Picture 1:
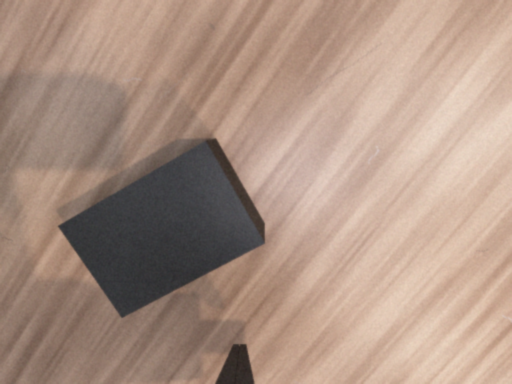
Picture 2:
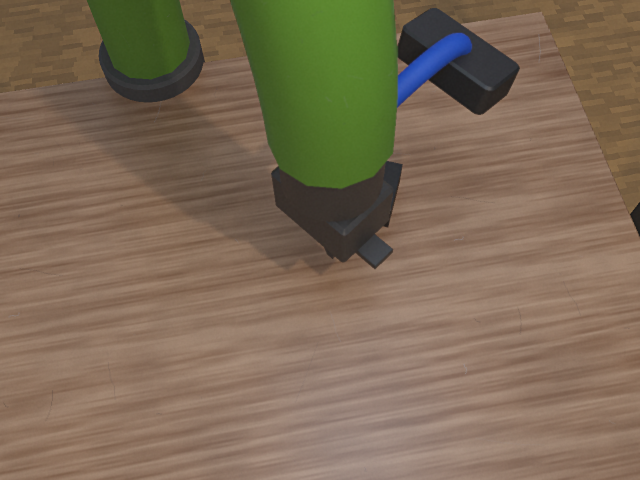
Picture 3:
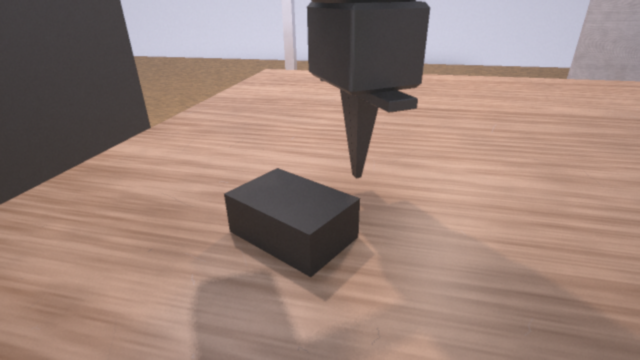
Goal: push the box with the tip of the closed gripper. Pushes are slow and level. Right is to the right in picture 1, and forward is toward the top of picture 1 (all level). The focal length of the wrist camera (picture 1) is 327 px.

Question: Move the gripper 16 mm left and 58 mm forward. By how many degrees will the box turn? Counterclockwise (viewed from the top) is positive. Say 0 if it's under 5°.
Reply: 22
